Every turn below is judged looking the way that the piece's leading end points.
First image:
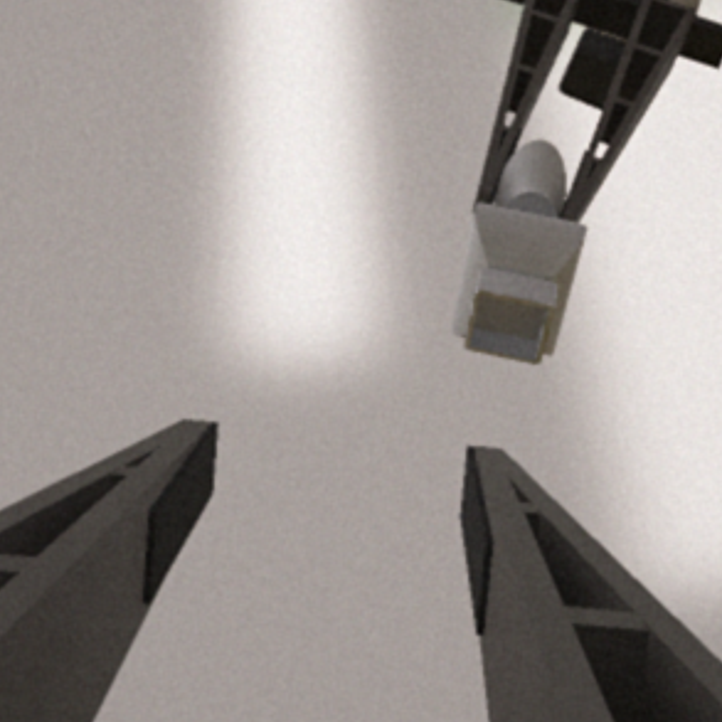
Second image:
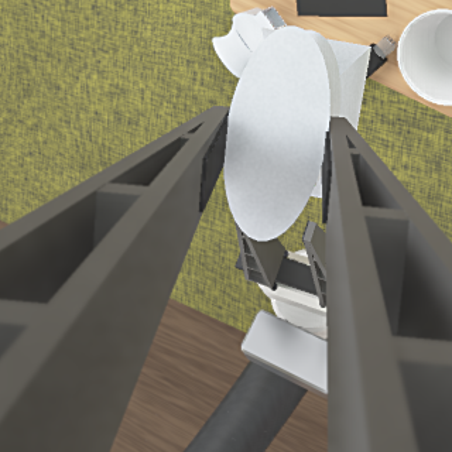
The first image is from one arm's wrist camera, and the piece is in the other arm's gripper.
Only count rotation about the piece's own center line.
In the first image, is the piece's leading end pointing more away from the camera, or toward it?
Toward
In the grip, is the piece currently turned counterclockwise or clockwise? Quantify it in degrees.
5° clockwise
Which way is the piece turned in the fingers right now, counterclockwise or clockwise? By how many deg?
5° clockwise
